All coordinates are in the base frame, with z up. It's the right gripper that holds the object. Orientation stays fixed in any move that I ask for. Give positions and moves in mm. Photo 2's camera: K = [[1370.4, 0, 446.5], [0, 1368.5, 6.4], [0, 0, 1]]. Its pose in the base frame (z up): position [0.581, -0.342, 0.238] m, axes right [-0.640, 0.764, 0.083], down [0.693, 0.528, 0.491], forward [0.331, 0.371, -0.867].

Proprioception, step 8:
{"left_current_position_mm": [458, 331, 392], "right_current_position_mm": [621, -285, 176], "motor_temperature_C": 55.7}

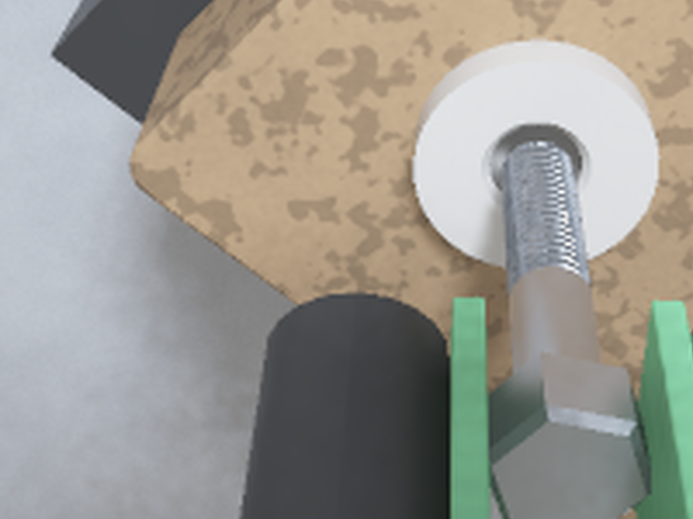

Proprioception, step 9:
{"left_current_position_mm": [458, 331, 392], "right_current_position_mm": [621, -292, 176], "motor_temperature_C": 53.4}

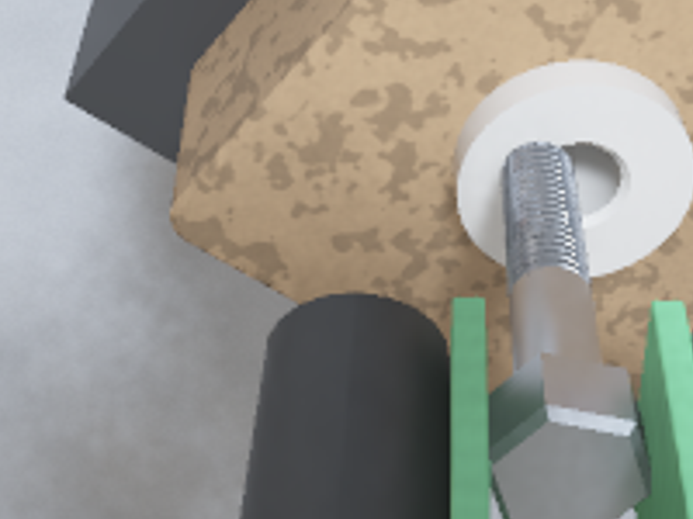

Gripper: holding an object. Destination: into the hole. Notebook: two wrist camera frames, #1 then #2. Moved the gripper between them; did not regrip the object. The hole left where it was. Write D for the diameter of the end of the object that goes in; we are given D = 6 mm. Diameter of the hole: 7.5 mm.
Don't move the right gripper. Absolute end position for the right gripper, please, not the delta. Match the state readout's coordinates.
[621, -292, 176]
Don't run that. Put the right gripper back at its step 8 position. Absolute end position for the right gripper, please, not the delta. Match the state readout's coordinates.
[621, -285, 176]
